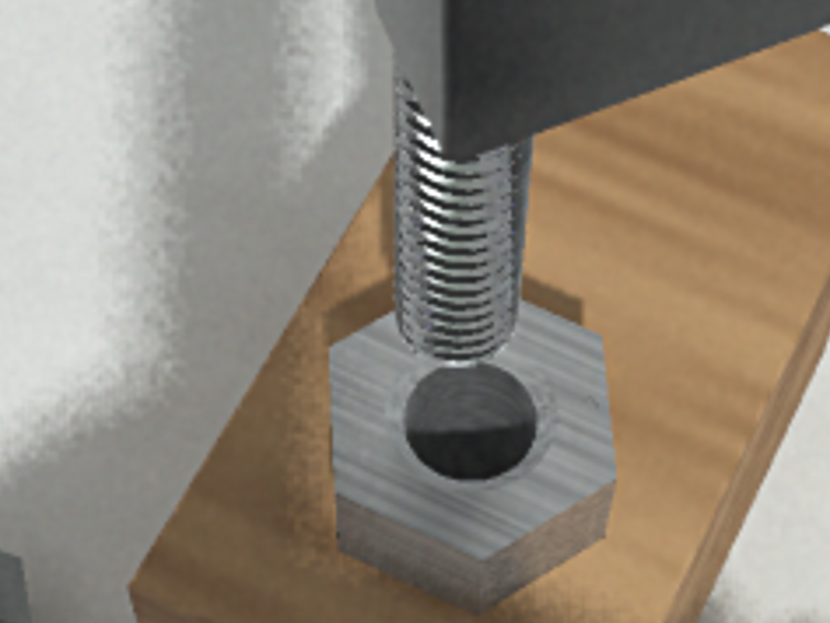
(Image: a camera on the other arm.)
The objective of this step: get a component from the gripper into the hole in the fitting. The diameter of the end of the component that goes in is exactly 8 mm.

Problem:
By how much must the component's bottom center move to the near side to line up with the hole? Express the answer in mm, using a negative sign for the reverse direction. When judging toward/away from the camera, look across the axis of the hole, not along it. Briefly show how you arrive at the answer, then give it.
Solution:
Bottom at (456, 317), hole at (471, 412)
Gap along the axis ≈ 8.7 mm
Pushed straight in, it lands at (453, 379)
Its miss has a component of 32.0 px to the far side
Scale that way ≈ 13.18 px/mm
Offset = 32.0 / 13.18 = 2.4 mm
Final answer: 2.4

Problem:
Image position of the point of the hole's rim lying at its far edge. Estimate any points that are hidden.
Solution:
(474, 352)

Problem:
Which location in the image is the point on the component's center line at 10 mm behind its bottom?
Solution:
(459, 236)

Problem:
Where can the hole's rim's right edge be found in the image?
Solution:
(538, 415)

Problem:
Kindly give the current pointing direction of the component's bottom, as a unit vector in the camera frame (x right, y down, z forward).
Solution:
[-0.05, 0.47, 0.88]

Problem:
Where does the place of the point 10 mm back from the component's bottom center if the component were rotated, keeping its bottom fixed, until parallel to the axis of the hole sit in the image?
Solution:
(460, 237)
